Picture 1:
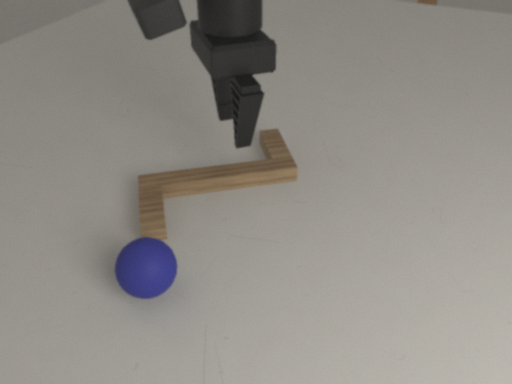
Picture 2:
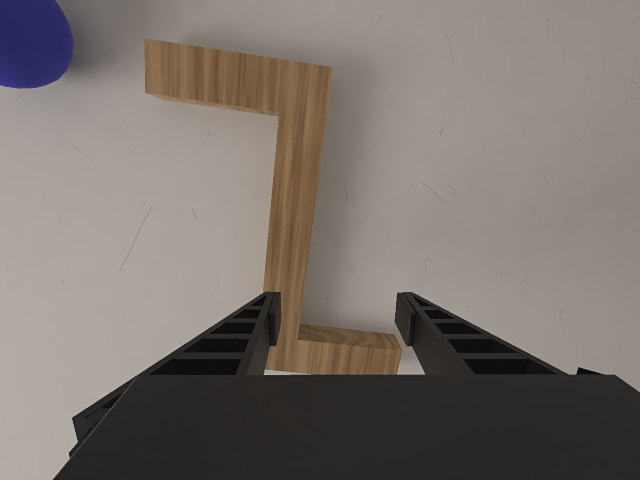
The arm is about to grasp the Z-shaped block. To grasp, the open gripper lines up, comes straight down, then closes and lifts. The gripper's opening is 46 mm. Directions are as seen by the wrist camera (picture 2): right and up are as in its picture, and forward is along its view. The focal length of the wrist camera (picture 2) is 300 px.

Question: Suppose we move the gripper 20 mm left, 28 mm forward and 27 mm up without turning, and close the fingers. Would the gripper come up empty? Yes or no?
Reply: No

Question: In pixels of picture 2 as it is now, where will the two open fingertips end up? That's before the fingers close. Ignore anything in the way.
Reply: [248, 239] and [341, 240]

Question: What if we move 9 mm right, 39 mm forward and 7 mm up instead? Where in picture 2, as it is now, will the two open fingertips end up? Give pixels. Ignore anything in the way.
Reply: [306, 277] and [393, 277]

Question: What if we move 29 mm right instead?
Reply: [353, 306] and [467, 307]

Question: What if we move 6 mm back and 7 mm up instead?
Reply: [278, 292] and [399, 293]

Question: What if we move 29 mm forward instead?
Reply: [288, 293] and [380, 294]

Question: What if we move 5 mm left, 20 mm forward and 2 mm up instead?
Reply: [276, 293] and [374, 293]
